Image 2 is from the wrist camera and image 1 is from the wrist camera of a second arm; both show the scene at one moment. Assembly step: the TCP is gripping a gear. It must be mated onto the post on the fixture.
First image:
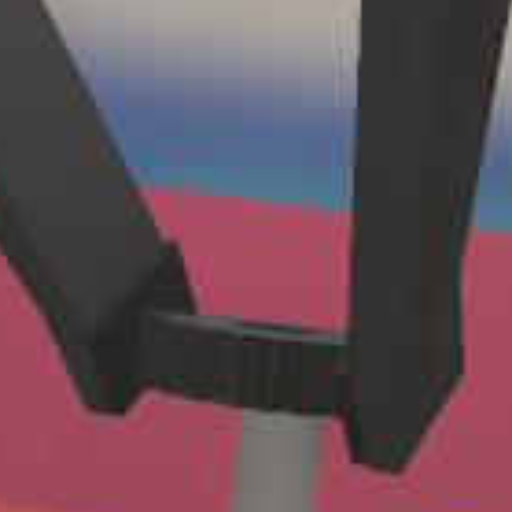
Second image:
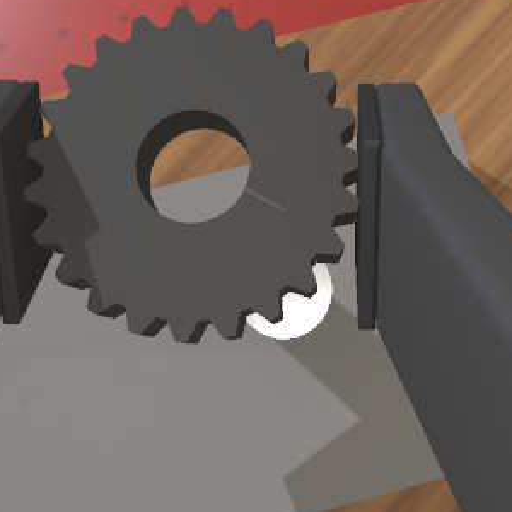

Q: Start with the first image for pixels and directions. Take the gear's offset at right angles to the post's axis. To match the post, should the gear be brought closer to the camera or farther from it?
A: Closer
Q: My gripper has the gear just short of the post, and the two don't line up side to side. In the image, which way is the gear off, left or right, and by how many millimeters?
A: Left, 2.8 mm
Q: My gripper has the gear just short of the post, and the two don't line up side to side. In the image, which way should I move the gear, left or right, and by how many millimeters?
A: Right, 2.8 mm
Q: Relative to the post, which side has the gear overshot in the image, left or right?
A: Left
